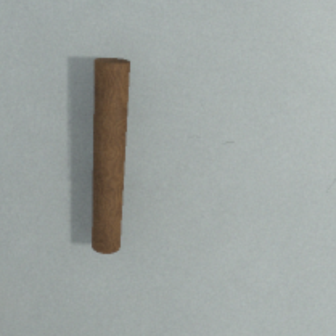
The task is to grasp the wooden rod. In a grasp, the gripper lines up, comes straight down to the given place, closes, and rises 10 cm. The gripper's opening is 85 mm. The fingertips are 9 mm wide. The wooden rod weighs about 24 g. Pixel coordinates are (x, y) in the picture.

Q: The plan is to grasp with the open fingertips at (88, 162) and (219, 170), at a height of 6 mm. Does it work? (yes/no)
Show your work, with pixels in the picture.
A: Way in: clear.
The fingers overlap it by 14 mm from their tips.
Width at the pads: 19 mm
Once gripped, the pads press on it head-on.
Weight: about 24 g
Center of mass: (108, 164), 1 mm horizontally from the middle of where it's gripped
The pads can hold that.
Answer: yes
